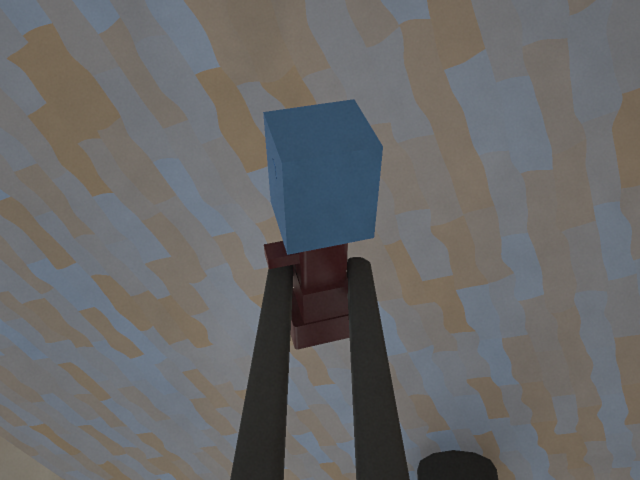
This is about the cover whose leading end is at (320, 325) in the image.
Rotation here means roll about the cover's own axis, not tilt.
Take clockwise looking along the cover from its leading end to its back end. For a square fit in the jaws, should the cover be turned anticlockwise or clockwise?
anticlockwise
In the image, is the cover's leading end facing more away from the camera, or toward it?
away
